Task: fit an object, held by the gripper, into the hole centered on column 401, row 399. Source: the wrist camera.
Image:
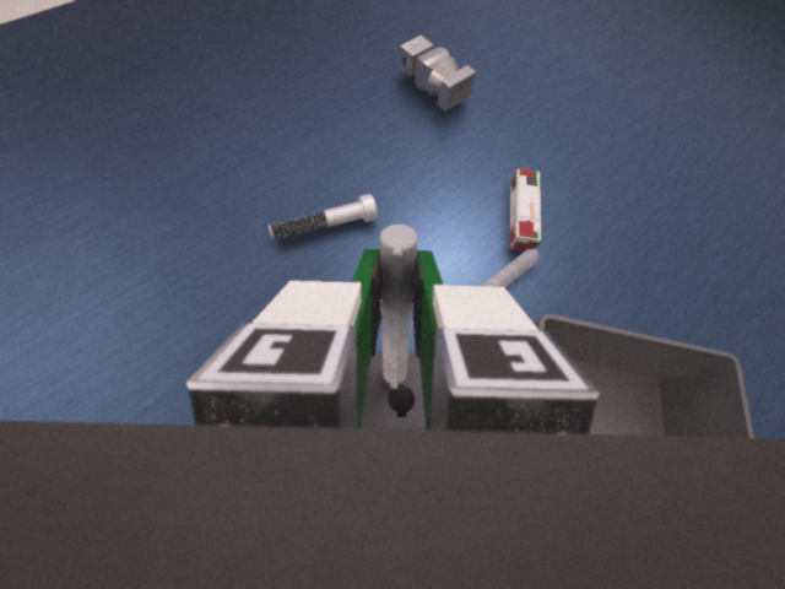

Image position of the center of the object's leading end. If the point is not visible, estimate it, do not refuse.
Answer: [394, 374]
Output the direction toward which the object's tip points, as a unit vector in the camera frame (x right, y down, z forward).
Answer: [-0.03, 0.64, 0.77]
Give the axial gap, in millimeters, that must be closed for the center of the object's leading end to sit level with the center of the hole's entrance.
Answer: 0.7 mm
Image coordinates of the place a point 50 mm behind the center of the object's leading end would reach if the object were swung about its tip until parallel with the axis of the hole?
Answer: [404, 325]
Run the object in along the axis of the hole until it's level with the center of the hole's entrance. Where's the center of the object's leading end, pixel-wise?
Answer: [394, 374]
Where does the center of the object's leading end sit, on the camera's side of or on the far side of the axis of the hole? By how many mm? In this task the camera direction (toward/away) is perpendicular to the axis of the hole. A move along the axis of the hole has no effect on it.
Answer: Far side, 11.0 mm
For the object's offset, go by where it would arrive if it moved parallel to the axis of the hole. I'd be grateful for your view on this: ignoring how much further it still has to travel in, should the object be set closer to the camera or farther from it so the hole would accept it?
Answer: closer
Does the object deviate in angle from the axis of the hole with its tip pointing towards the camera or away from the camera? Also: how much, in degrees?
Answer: Towards, 5°
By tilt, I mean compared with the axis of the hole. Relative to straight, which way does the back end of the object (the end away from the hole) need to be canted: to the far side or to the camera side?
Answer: Camera side
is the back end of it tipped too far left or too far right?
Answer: left
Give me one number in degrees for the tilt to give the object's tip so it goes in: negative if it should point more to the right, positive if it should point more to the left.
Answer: +4°
